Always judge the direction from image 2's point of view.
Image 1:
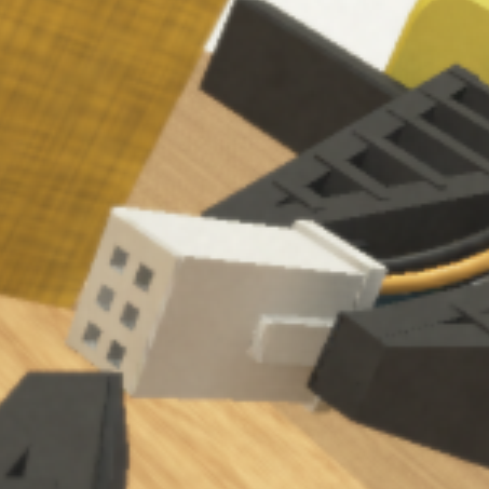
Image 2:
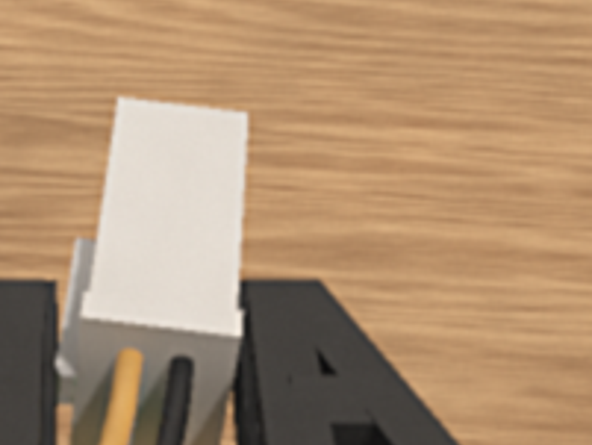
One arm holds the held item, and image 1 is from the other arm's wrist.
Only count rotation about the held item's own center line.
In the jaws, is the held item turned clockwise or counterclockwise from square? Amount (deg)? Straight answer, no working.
clockwise, 4 degrees
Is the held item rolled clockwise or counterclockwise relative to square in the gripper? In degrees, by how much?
clockwise, 4 degrees
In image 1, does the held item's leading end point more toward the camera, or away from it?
toward
